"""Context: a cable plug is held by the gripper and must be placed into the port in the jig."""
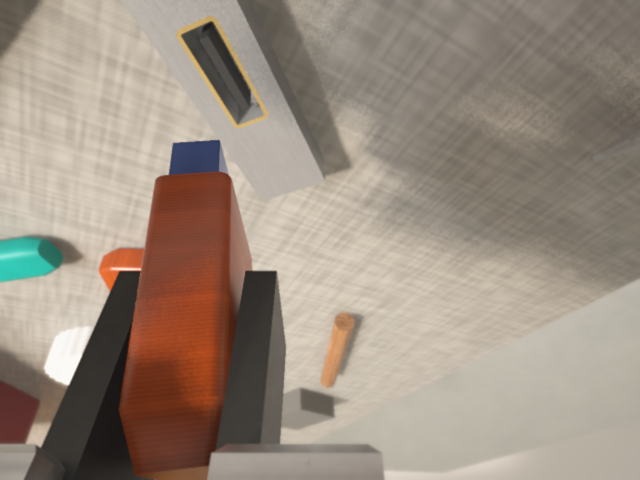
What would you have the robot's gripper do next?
Tilt the cable plug's rear end 4° left and 4° toward the camera, pivoting on its tip. Turn it 20° counterclockwise, as seen from its rear end. Shift the cable plug 0.7 mm left and 1.0 mm toward the camera. Then guide it straight in.
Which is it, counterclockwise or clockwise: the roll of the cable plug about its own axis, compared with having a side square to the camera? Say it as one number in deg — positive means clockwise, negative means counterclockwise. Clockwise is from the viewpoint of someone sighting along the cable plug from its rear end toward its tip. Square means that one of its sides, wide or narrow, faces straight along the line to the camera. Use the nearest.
-14
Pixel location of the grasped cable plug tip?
(212,190)
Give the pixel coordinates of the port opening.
(226,78)
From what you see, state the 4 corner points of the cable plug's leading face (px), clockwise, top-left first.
(172,141), (219,138), (242,228), (206,230)
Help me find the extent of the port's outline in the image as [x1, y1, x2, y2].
[179, 20, 265, 125]
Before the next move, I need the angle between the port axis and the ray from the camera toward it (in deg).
30
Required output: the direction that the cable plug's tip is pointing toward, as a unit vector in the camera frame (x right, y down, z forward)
[-0.11, -0.83, 0.54]
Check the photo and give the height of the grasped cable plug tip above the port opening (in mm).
37.3
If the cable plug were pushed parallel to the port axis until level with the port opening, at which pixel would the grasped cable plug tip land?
(228,82)
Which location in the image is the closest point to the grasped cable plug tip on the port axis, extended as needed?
(209,186)
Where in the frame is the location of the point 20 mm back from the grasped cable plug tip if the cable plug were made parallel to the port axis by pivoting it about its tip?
(199,282)
